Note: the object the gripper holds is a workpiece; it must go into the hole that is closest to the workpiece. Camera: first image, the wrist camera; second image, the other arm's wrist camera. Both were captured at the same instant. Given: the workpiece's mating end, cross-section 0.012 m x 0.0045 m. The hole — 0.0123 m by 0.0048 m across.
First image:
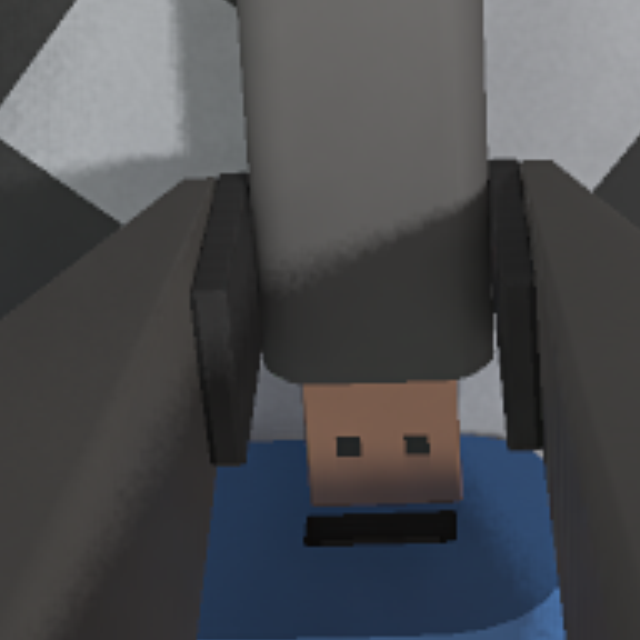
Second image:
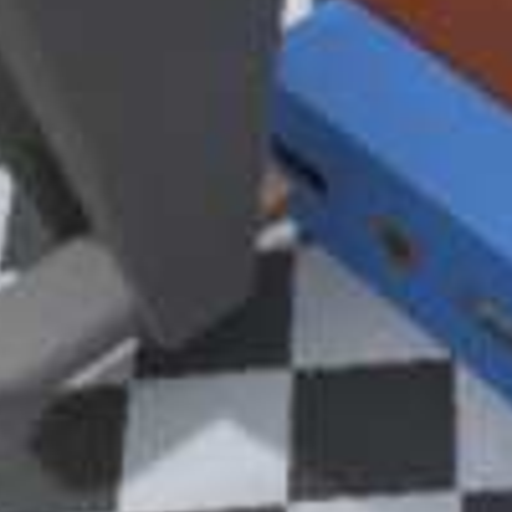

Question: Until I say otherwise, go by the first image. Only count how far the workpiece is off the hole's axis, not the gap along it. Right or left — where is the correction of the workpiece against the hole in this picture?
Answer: Left
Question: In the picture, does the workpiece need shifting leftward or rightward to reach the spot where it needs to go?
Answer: It needs shifting leftward.
